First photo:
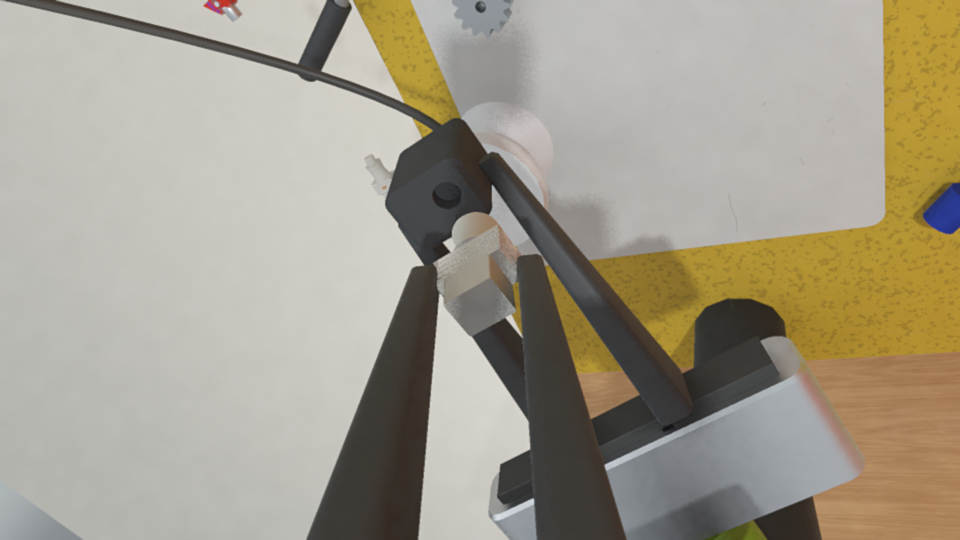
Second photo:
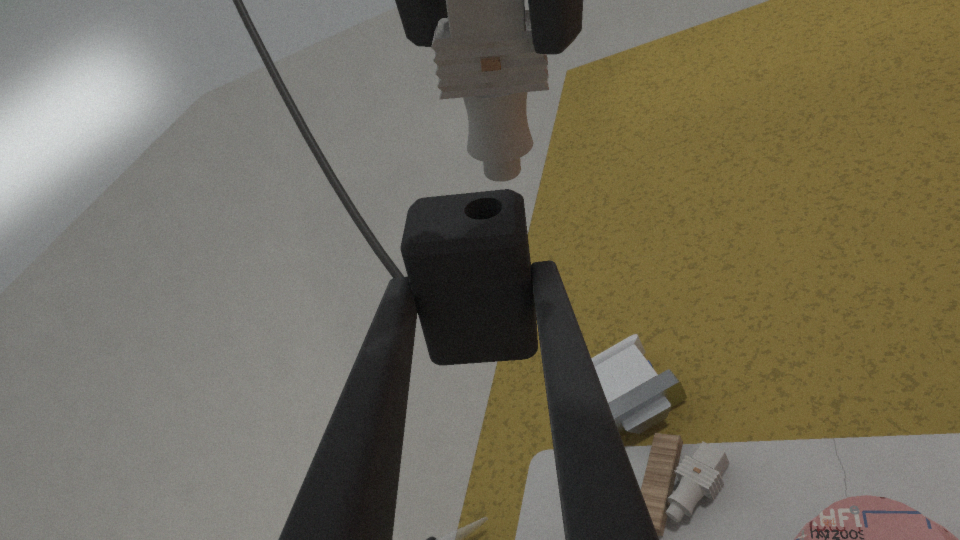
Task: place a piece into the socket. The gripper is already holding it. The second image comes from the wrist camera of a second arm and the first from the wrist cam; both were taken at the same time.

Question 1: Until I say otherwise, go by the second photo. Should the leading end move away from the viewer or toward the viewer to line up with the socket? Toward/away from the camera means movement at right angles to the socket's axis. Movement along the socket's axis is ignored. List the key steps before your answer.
The second photo: leading end at (502, 172), socket at (483, 208)
The first photo: leading end at (475, 223), socket at (447, 195)
Let g be the gap along the axis, d the offset away from the second photo's camera, and s the offset to the right in the second photo
s ≈ 5.9 mm
In the second photo it looks 7.6 mm out along the axis: 0.83 g + 0.55 d - 0.01 s = 7.6
In the first photo it looks 7.5 mm out along the axis: 0.43 g - 0.62 d - 0.66 s = 7.5
Solving: g = 14.7 mm, d = -8.2 mm
Answer: away
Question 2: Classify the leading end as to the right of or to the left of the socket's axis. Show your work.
Leading end at (502, 172), socket at (483, 208)
Gap along the axis ≈ 14.6 mm
Pushed straight in, it lands at (509, 222)
Its miss has a component of 23.4 px to the right
Scale that way ≈ 3.95 px/mm
Offset = 23.4 / 3.95 = 5.9 mm
Answer: right
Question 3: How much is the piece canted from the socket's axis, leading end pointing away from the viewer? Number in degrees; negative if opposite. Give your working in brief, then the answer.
Leading end at (502, 172)
30 mm back along its center line: (490, 45)
If it were straight, that would be at (485, 45)
The difference has a component of 1.1 px toward the viewer
At about 1.76 px/mm, that's 1.1 / 1.76 = 0.6 mm
Its back end leans asin(0.6 / 30) = 1° that way, so its leading end points away from the viewer
Answer: +1
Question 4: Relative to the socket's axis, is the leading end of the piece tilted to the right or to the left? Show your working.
Leading end at (502, 172)
30 mm back along its center line: (490, 45)
If it were straight, that would be at (485, 45)
The difference has a component of 4.6 px to the right
At about 4.92 px/mm, that's 4.6 / 4.92 = 0.9 mm
Its back end leans asin(0.9 / 30) = 2° that way, so its leading end points to the left
Answer: left
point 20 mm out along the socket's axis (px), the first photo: (443, 224)
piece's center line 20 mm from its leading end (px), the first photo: (477, 255)
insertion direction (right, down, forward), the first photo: [0.01, -0.53, 0.85]
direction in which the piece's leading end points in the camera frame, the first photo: [-0.03, -0.53, 0.85]
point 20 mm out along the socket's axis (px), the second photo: (472, 138)
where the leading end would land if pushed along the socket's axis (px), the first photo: (476, 203)
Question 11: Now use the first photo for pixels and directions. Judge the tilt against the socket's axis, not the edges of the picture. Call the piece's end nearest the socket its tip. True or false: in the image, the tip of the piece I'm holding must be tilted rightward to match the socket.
True
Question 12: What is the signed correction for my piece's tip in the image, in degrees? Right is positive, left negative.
2°
